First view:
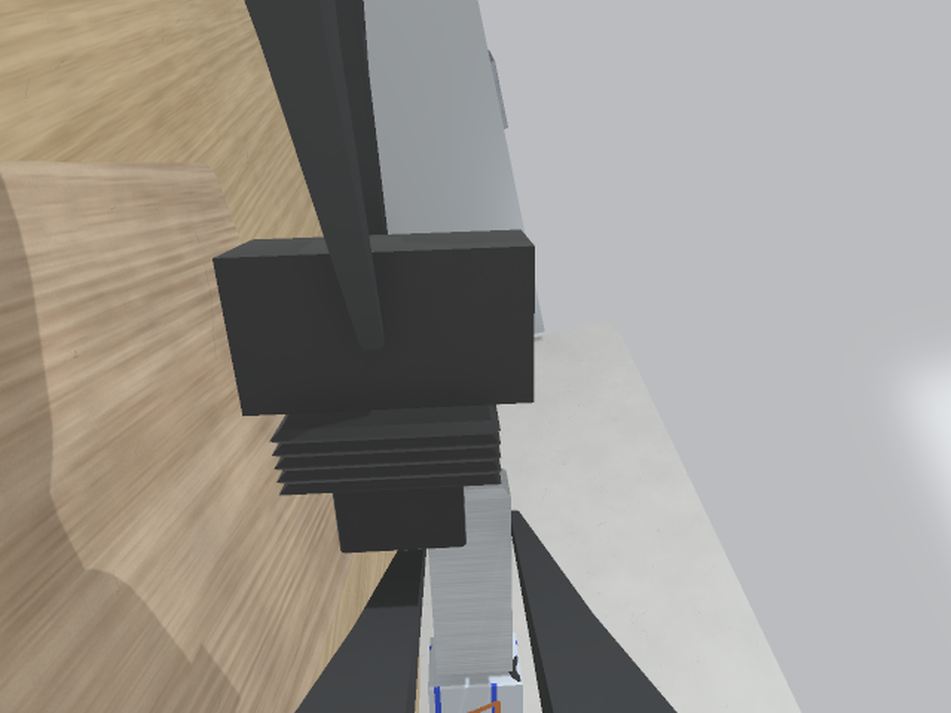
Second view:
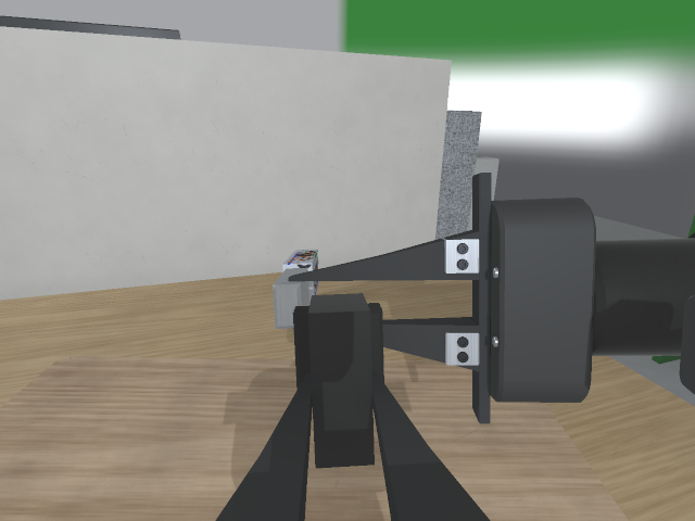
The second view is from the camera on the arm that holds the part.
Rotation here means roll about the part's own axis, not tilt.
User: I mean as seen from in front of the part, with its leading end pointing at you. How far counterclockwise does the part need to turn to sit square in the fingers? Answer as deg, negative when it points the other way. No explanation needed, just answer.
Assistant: 0
